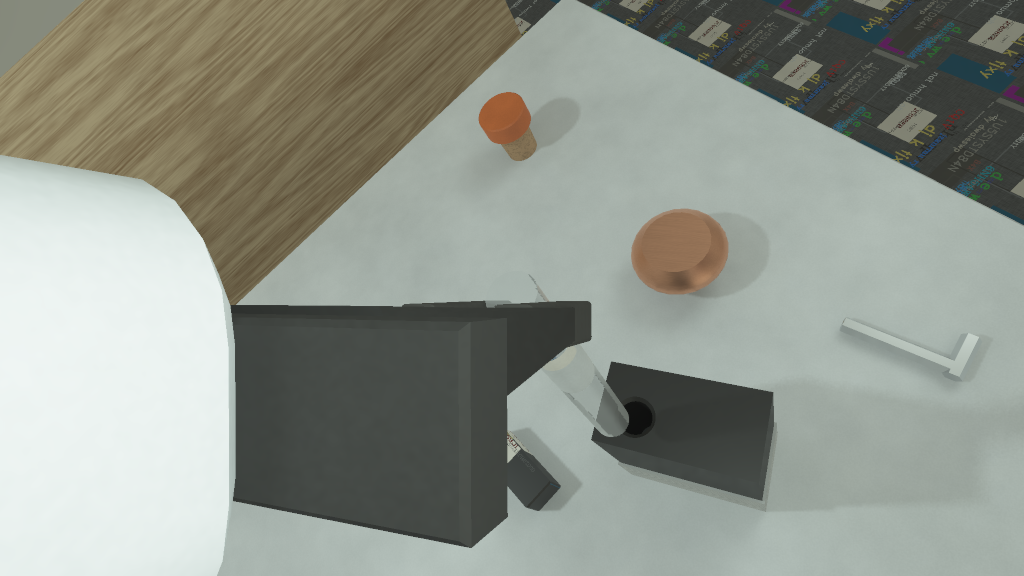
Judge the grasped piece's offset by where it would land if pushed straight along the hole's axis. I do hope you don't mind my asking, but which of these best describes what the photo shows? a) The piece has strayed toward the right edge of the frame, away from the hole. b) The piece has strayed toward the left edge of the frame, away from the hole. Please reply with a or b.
b
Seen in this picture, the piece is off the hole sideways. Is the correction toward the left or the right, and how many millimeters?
Toward the right, 5 mm
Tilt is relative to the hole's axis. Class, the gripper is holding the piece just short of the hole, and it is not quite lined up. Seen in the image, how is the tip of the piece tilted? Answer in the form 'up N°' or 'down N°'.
down 3°
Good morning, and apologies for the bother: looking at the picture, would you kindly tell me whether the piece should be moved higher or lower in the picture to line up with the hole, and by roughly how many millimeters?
Higher, by 6 mm
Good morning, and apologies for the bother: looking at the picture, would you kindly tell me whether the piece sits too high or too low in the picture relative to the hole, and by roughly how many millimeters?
Too low, by 6 mm
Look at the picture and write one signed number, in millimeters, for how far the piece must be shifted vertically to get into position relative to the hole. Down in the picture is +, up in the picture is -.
-6 mm
